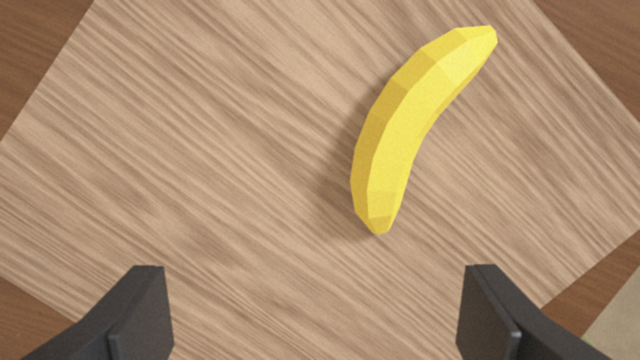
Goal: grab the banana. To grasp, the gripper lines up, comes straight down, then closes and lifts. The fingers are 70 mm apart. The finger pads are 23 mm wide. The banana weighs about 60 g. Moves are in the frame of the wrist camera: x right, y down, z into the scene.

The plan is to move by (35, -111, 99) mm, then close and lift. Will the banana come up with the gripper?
No
